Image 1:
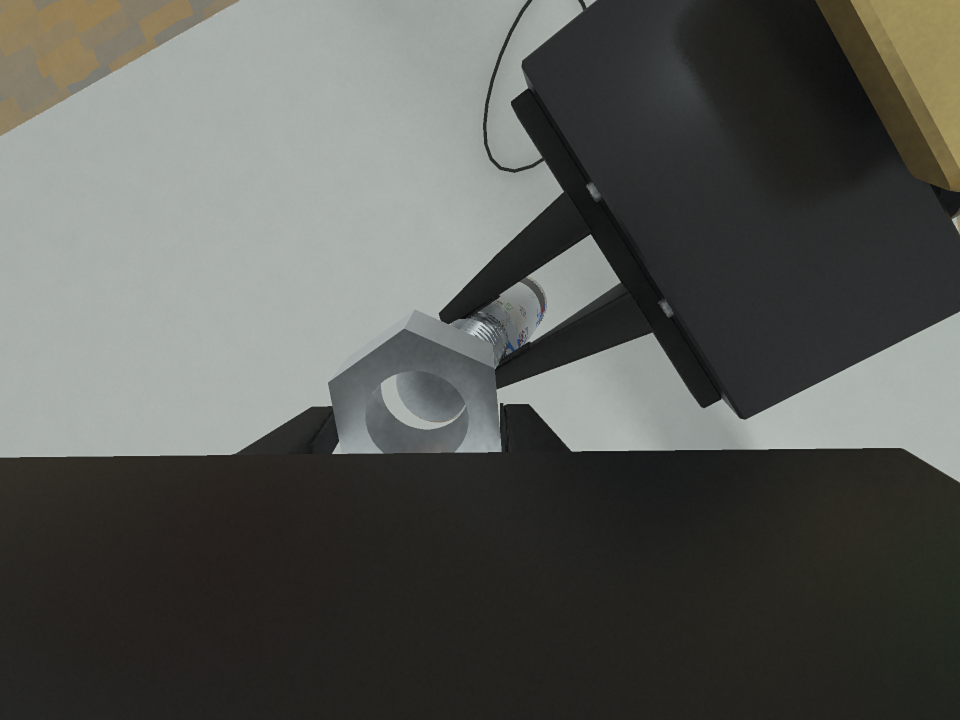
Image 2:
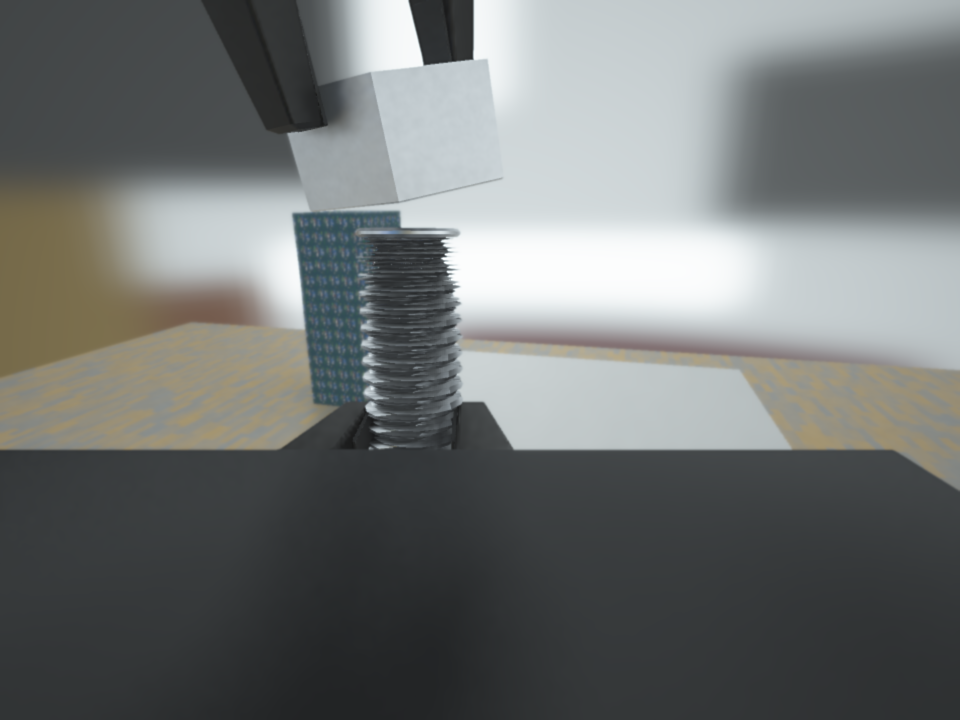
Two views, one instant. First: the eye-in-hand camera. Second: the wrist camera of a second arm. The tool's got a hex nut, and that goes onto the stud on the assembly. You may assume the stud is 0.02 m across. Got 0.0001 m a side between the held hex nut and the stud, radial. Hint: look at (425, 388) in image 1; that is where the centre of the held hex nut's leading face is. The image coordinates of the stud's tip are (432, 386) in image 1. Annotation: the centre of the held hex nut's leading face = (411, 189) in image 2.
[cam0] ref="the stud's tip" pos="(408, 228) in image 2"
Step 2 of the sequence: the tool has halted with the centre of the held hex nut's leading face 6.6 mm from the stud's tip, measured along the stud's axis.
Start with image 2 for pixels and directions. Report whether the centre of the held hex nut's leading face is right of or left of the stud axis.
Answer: right
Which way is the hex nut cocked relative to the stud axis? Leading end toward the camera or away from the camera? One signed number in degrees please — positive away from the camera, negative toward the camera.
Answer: 10
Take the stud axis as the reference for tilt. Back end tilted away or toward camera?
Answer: toward
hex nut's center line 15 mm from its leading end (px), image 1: (418, 415)
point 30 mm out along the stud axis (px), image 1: (379, 437)
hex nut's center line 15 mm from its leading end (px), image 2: (392, 96)
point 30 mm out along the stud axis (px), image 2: (403, 46)
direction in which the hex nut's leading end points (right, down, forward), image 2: [0.16, 0.90, 0.41]
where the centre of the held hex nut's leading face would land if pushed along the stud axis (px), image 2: (412, 228)
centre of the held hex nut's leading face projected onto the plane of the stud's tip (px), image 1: (435, 379)
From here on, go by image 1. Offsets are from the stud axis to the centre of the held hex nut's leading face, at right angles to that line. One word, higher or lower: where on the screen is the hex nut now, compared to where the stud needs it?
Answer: higher
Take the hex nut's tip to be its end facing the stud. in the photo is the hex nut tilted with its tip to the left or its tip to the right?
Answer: left
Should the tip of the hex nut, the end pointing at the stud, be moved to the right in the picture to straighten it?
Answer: Yes
